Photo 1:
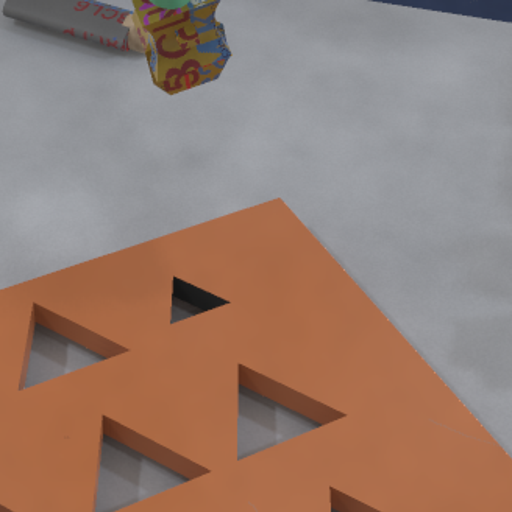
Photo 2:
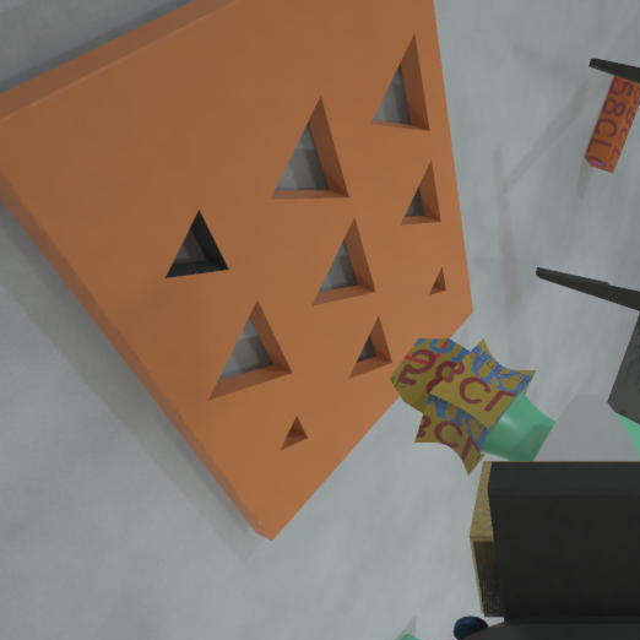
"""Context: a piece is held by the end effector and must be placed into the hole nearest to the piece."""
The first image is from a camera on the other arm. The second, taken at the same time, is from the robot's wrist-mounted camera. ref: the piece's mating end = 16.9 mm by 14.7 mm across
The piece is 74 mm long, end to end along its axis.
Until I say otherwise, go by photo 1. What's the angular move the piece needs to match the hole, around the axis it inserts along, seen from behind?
13 degrees counterclockwise
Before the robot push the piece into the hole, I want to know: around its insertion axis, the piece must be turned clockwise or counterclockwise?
Counterclockwise
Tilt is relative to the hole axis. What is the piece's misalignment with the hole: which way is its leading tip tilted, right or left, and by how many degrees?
Right, 13 degrees
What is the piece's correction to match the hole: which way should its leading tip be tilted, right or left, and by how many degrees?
Left, 13 degrees
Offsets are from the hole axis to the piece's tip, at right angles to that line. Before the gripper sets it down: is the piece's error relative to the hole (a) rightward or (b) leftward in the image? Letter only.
b
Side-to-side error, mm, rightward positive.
-3.0 mm
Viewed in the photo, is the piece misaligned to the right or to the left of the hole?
Left
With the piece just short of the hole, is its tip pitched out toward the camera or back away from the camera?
Back away from the camera
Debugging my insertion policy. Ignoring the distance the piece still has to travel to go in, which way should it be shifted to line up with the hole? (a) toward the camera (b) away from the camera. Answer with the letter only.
a
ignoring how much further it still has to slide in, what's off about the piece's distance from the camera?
it's too far
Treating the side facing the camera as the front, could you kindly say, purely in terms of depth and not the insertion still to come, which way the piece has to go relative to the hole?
Toward the front
